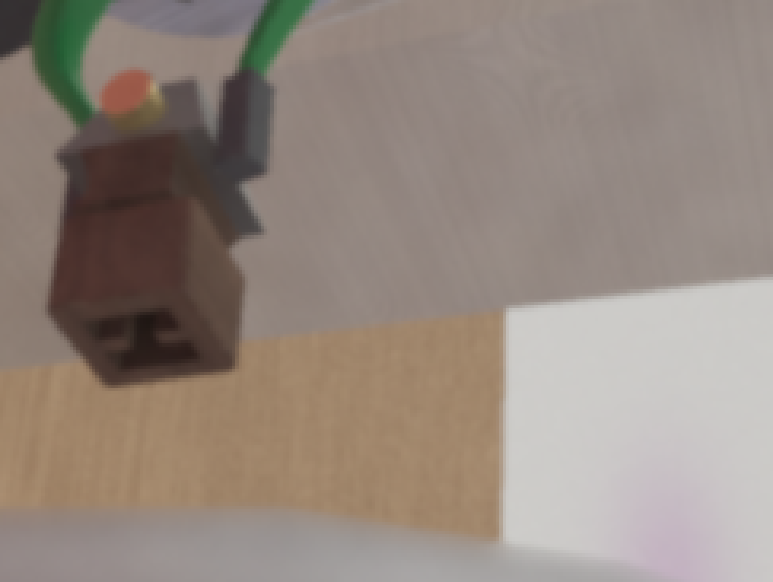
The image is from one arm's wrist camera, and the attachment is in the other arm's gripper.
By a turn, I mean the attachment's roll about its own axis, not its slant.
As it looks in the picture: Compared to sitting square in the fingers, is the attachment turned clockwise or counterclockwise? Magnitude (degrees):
16 degrees clockwise

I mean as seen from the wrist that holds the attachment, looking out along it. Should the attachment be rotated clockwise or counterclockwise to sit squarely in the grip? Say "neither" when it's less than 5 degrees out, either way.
clockwise
